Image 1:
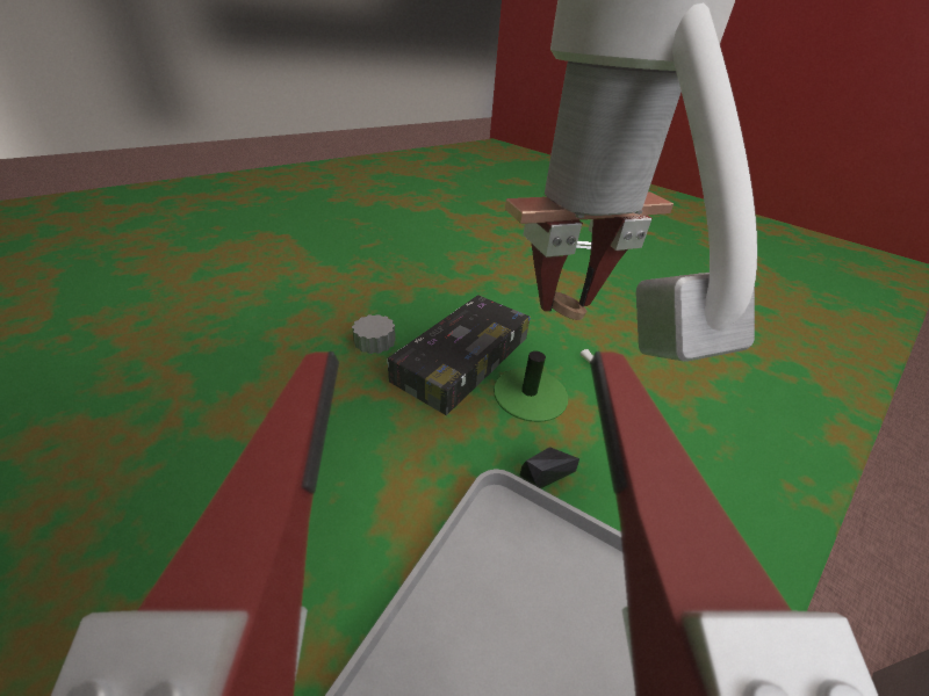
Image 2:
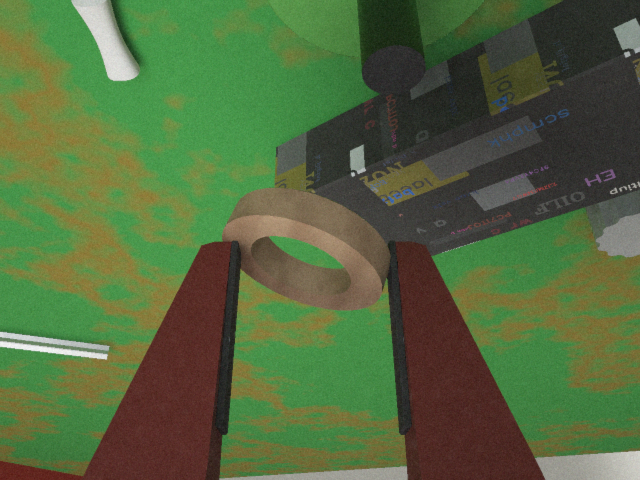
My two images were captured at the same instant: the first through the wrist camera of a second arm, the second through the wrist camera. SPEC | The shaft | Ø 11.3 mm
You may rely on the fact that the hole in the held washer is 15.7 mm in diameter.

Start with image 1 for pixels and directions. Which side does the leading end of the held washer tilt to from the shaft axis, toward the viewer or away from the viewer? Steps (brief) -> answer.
Leading end at (564, 309)
10 mm back along its center line: (572, 295)
If it were straight, that would be at (568, 295)
The difference has a component of 1.5 px away from the viewer
At about 0.79 px/mm, that's 1.5 / 0.79 = 1.9 mm
Its tail end leans asin(1.9 / 10) = 11° that way, so its leading end points toward the viewer
So: toward

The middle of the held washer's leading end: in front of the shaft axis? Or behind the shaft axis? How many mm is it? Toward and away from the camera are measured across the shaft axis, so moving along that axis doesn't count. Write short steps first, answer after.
Image 1: leading end at (564, 309), shaft at (537, 356)
Image 2: leading end at (311, 239), shaft at (393, 71)
Let g be the gap along the axis, d the offset away from image 1's camera, and s the offset to the right in image 1
s ≈ 10.3 mm
In image 1 it looks 32.8 mm out along the axis: 0.79 g + 0.61 d - 0.01 s = 32.8
In image 2 it looks -14.9 mm across the axis (right is positive): -0.73 d - 0.69 s = -14.9
Solving: g = 33.4 mm, d = 10.7 mm
So: 10.7 mm behind

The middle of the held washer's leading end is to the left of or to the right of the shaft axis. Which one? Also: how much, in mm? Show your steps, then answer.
Leading end at (564, 309), shaft at (537, 356)
Gap along the axis ≈ 33.3 mm
Pushed straight on, it lands at (554, 350)
Its miss has a component of 15.5 px to the right
Scale that way ≈ 1.51 px/mm
Offset = 15.5 / 1.51 = 10.3 mm
So: 10.3 mm right

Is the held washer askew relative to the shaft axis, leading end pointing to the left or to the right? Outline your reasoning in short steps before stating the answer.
Leading end at (564, 309)
10 mm back along its center line: (572, 295)
If it were straight, that would be at (568, 295)
The difference has a component of 4.5 px to the right
At about 1.66 px/mm, that's 4.5 / 1.66 = 2.7 mm
Its tail end leans asin(2.7 / 10) = 16° that way, so its leading end points to the left
So: left
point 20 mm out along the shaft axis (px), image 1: (542, 332)
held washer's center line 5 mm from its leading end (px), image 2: (300, 267)
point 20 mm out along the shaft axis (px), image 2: (403, 158)
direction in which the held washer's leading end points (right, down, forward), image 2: [0.33, -0.80, 0.49]
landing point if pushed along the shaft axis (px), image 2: (311, 84)

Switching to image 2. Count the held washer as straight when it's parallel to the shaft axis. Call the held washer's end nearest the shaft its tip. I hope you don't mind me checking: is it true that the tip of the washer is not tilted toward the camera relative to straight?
Yes

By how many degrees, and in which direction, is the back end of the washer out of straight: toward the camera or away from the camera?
2°, toward the camera

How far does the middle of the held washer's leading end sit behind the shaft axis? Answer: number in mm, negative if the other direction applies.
+1.6
